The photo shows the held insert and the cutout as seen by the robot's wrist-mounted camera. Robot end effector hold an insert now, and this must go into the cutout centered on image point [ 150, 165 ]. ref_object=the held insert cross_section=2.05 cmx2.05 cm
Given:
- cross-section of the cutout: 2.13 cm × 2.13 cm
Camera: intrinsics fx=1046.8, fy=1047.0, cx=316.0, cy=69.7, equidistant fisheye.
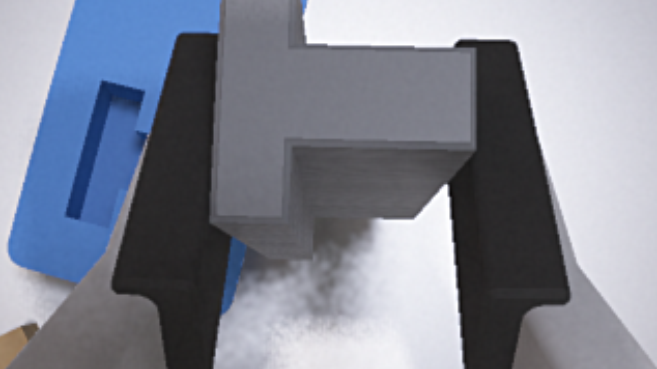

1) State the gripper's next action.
Swing the insert's top 5.0° to the right, pivoting on its tip. Turn it 11.8° clockwise, as seen from its top. Move the insert 28 mm to the left and 4 mm toward the top of the picture. Then push it straight in.
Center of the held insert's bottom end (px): [343, 190]
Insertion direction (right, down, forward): [-0.06, 0.19, 0.98]
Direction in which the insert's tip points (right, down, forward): [0.02, 0.22, 0.98]
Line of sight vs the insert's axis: 6.1°
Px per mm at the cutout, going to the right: 6.7
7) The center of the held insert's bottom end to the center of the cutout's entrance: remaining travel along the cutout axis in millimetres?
Can't tell exactly when looking along the axis: probably 0 to 17 mm. A look from the side would help.
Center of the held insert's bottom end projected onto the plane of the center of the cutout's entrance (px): [340, 192]
